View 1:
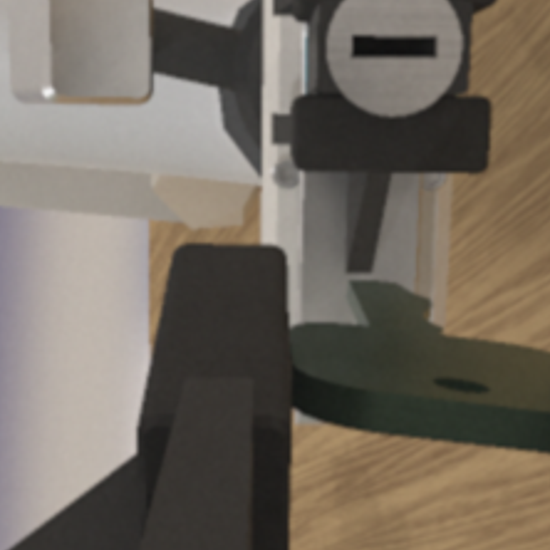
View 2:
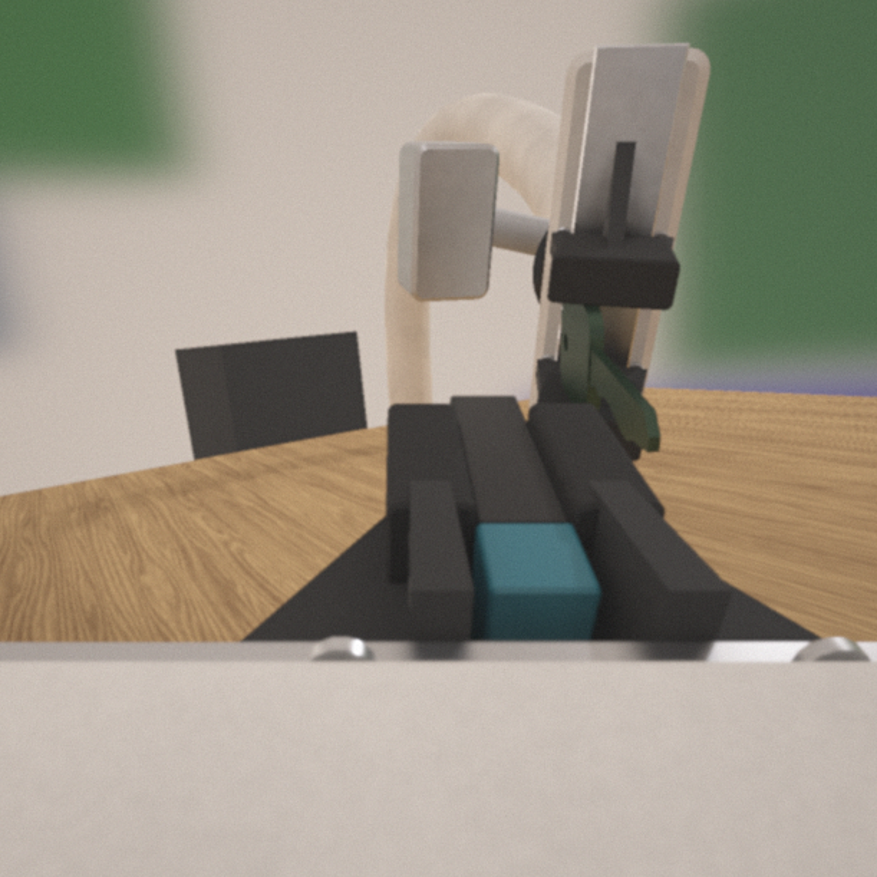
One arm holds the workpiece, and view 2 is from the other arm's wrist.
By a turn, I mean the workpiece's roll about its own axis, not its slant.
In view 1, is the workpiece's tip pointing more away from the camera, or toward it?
Away
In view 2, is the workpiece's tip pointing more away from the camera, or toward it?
Toward
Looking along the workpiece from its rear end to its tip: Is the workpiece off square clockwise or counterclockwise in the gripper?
Clockwise
